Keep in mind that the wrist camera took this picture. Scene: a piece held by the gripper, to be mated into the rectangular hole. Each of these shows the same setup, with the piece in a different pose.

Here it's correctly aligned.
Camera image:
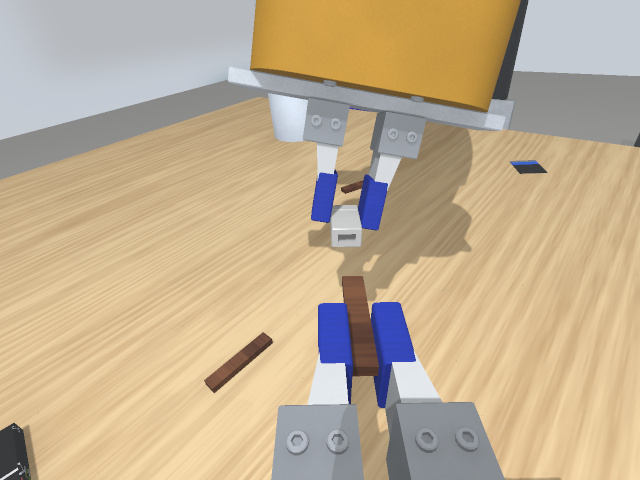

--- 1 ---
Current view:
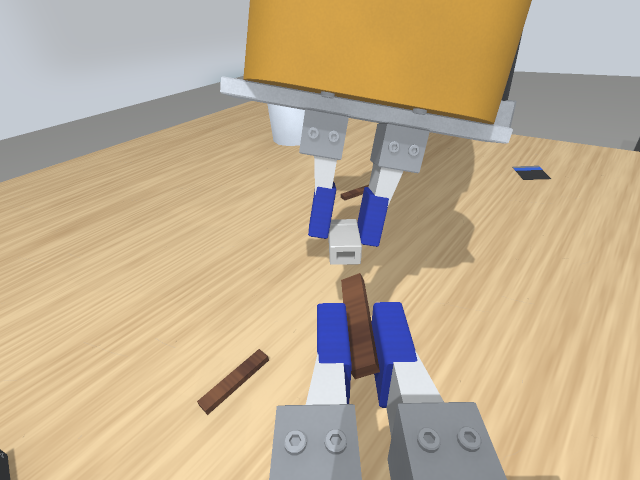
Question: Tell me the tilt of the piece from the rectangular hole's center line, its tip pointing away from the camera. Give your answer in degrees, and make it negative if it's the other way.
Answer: 0
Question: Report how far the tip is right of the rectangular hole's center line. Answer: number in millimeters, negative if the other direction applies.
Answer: 1.5
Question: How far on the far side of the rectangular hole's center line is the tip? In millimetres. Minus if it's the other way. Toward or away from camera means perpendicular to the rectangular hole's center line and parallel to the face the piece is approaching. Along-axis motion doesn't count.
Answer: -2.0
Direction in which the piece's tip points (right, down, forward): [-0.01, -0.55, 0.83]

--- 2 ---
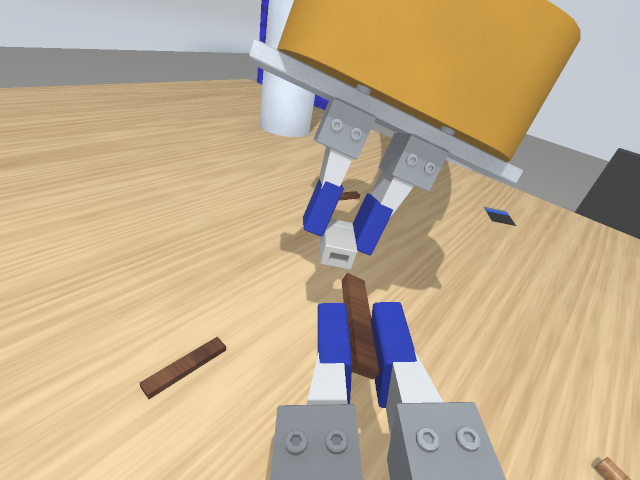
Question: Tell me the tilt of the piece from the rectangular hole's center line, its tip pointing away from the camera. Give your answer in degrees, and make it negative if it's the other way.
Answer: 0
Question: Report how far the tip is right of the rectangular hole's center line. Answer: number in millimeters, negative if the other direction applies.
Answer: 4.5
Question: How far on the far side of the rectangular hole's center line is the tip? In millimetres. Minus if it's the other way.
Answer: 0.9
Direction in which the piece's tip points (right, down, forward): [-0.01, -0.55, 0.83]

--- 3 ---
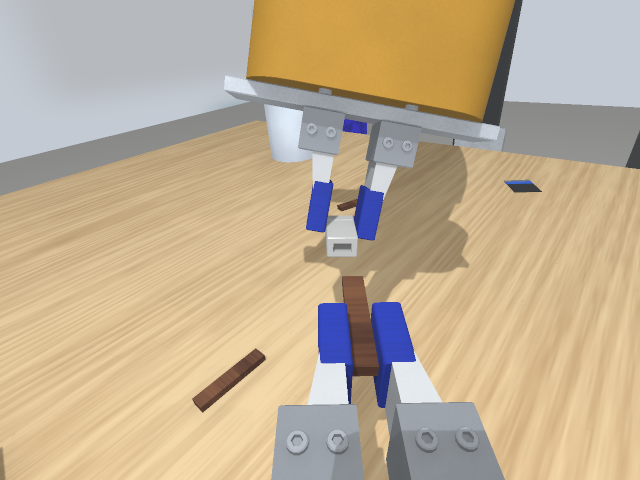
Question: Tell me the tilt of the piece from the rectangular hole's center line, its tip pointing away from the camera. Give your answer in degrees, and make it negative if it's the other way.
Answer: -4
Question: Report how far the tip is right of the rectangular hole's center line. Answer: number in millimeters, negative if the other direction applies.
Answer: 2.0
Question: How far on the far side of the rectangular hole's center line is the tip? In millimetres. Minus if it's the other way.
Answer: 0.4
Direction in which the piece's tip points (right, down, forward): [-0.01, -0.55, 0.83]

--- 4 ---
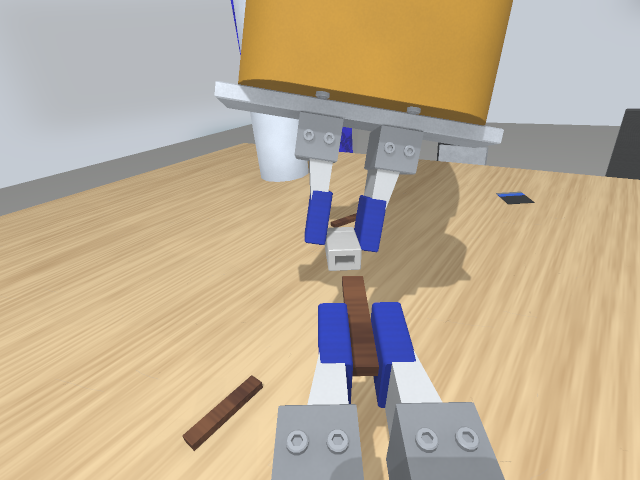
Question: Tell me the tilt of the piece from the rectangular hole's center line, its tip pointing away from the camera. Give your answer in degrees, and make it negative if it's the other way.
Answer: -7
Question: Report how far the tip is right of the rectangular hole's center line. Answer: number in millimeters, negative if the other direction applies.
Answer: 0.9
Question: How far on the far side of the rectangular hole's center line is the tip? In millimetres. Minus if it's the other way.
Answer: 2.0
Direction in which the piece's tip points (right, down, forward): [-0.01, -0.55, 0.83]

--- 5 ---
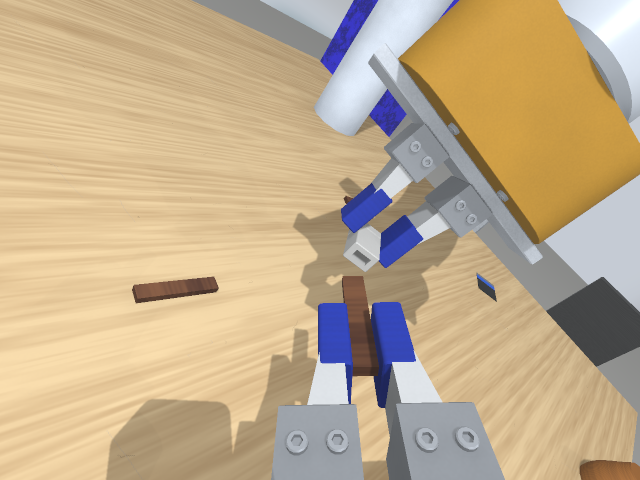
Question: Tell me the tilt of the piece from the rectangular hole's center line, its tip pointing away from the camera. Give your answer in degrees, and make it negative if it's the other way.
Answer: -1
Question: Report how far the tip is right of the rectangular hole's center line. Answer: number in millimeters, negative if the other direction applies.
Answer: -1.9
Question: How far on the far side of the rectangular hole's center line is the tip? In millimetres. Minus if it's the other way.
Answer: -5.3
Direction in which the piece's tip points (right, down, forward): [-0.01, -0.55, 0.83]

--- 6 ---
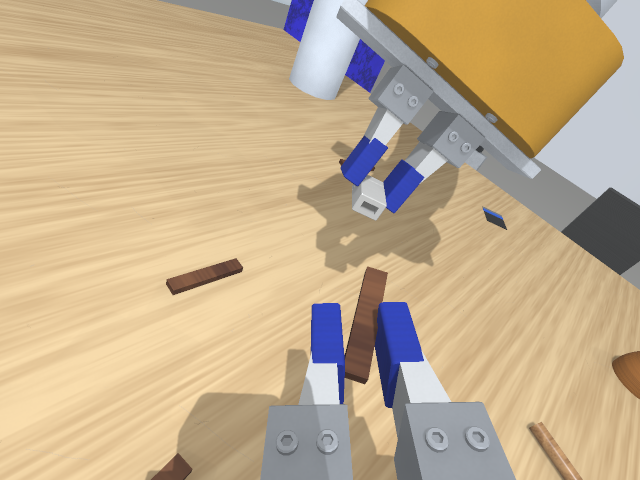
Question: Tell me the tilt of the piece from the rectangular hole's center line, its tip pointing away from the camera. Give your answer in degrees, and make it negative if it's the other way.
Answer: -7
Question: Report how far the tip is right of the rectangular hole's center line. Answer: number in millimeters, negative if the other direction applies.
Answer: 0.9
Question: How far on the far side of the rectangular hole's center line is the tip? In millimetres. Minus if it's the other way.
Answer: 0.8
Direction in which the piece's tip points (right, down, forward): [0.26, -0.70, 0.66]

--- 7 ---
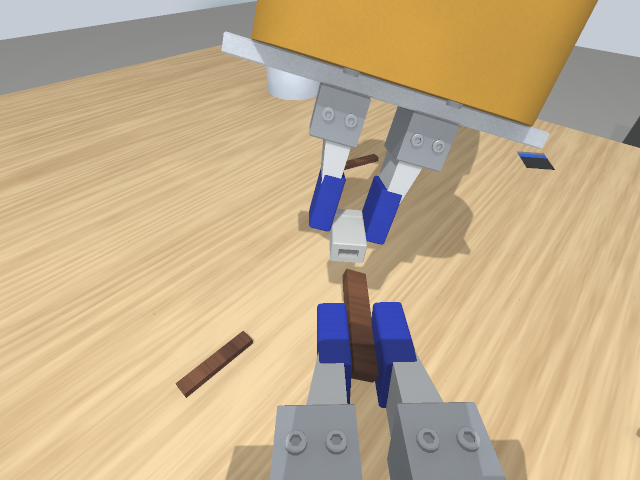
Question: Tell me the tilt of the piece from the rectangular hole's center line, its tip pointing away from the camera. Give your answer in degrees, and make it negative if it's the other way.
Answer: 0
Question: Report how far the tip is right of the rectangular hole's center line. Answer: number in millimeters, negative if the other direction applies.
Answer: 1.4
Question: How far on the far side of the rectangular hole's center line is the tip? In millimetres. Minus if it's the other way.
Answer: 1.4
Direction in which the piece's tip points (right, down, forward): [0.00, -0.66, 0.75]
